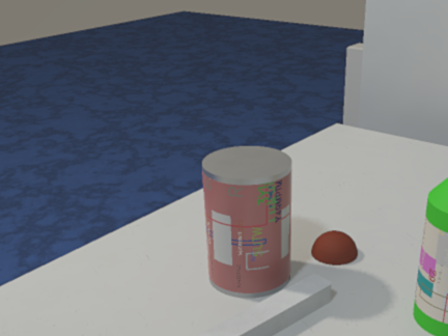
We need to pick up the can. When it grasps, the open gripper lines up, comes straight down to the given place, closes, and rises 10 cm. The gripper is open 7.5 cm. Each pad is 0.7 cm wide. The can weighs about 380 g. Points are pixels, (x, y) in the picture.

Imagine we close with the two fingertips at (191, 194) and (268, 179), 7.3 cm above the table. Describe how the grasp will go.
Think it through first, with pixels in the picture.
Way in: clear.
The fingers overlap it by 3.7 cm from their tips.
They meet a corner or a slope.
That's too steep for friction to hold.
Answer: It slips out as the fingers close.
